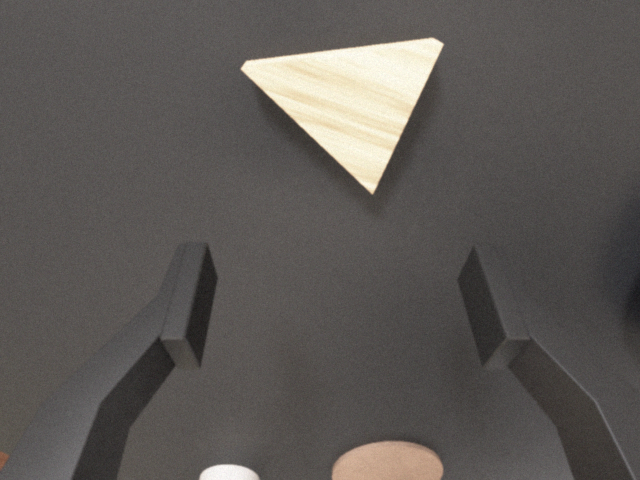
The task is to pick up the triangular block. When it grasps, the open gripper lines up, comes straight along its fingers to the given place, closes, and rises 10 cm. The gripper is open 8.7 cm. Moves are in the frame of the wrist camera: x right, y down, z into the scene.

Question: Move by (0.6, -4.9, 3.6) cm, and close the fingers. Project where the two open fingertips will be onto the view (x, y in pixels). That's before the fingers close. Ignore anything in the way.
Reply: (249, 144) and (448, 146)

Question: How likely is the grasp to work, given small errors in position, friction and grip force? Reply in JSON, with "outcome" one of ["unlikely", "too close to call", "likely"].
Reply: {"outcome": "too close to call"}

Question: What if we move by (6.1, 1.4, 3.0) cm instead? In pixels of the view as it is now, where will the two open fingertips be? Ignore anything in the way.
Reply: (379, 289) and (583, 290)
